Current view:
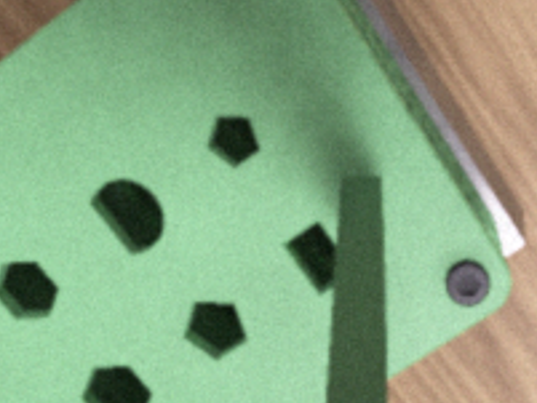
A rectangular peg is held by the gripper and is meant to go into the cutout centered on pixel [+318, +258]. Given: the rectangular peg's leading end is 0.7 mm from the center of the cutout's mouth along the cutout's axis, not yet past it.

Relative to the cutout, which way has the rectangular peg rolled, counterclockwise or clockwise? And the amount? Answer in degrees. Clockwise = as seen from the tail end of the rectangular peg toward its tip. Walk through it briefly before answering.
Across its tip, its midline runs from x=346, y=204 to x=379, y=203
Matched to the cutout, that would run from x=349, y=213 to x=376, y=195
So it's rolled about 33° clockwise
Answer: clockwise, 33°

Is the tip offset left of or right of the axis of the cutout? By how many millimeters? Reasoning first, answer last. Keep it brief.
Tip at x=363, y=204, cutout at x=318, y=258
Gap along the axis ≈ 0.7 mm
Pushed straight in, it lands at x=363, y=202
Its miss has a component of 47.4 px right
Scale that way ≈ 7.86 px/mm
Offset = 47.4 / 7.86 = 6.0 mm
Answer: right, 6.0 mm

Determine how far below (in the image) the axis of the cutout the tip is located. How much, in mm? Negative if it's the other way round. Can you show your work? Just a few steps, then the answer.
Tip at x=363, y=204, cutout at x=318, y=258
Gap along the axis ≈ 0.7 mm
Pushed straight in, it lands at x=363, y=202
Its miss has a component of 55.1 px up in the image
Scale that way ≈ 7.88 px/mm
Offset = 55.1 / 7.88 = 7.0 mm
Answer: -7.0

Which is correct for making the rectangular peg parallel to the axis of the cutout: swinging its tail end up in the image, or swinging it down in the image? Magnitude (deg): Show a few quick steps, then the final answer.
Tip at x=363, y=204
30 mm back along its center line: x=360, y=311
If it were straight, that would be at x=348, y=265
The difference has a component of 47.3 px down in the image
At about 9.59 px/mm, that's 47.3 / 9.59 = 4.9 mm
Its tail end leans asin(4.9 / 30) = 9° that way, so its tip points up in the image
Answer: up, 9°

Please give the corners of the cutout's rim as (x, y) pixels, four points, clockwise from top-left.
x=283, y=244, x=318, y=220, x=354, y=271, x=319, y=294

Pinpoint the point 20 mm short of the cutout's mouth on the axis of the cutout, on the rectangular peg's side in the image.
x=303, y=302

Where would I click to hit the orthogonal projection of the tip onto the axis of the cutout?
x=318, y=259

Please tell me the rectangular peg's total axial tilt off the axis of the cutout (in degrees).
10°
